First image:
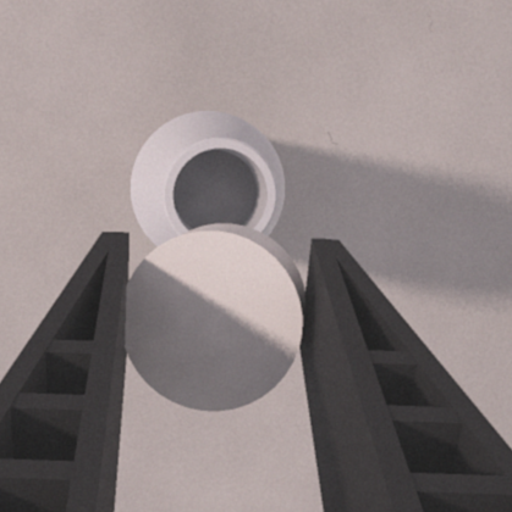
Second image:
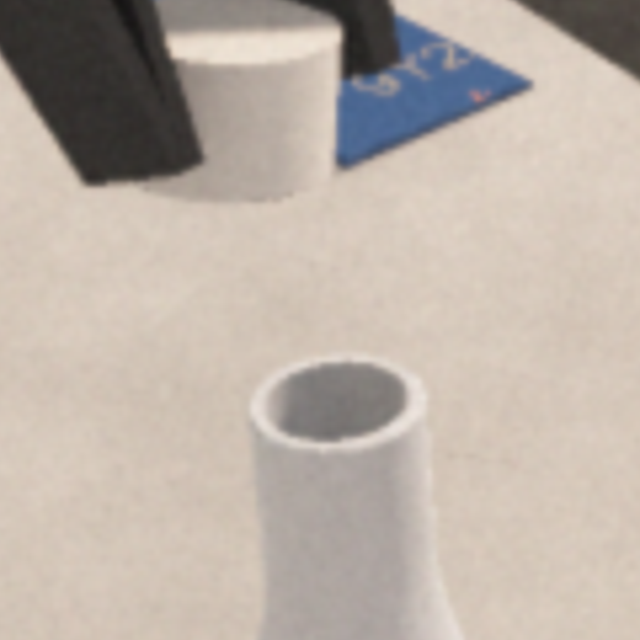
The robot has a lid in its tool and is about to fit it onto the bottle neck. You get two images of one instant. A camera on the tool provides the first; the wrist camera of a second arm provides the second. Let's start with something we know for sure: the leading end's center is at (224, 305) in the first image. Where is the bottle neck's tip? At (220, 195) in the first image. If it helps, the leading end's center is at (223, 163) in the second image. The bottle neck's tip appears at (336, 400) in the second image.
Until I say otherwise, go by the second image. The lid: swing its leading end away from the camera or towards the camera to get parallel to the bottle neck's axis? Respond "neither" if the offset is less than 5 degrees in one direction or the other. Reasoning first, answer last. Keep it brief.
If it were straight, the lid would be seen about 62° from end-on
It's seen about 69° from end-on
Its tail end leans 69 - 62 = 7° away from the camera, so its leading end points towards the camera
Answer: Away

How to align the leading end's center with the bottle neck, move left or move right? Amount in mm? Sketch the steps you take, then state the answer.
Leading end at (223, 163), bottle neck at (336, 400)
Gap along the axis ≈ 18.3 mm
Pushed straight on, it lands at (241, 353)
Its miss has a component of 90.1 px left
Scale that way ≈ 12.18 px/mm
Offset = 90.1 / 12.18 = 7.4 mm
Answer: 7.4 mm right

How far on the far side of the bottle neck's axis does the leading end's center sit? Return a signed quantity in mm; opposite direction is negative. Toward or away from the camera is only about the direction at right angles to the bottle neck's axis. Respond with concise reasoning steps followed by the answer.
Leading end at (223, 163), bottle neck at (336, 400)
Gap along the axis ≈ 18.3 mm
Pushed straight on, it lands at (241, 353)
Its miss has a component of 57.1 px away from the camera
Scale that way ≈ 6.5 px/mm
Offset = 57.1 / 6.5 = 8.8 mm
Answer: 8.8
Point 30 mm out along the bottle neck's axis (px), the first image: (235, 203)
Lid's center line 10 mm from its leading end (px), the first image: (212, 319)
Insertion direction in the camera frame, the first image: [0.01, -0.12, 0.99]
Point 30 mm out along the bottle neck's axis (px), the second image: (309, 76)
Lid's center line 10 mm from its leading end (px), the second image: (227, 48)
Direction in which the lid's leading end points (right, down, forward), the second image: [-0.09, 0.95, 0.29]
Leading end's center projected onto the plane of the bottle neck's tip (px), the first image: (216, 285)

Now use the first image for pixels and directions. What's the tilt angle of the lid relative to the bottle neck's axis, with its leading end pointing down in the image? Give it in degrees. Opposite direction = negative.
0
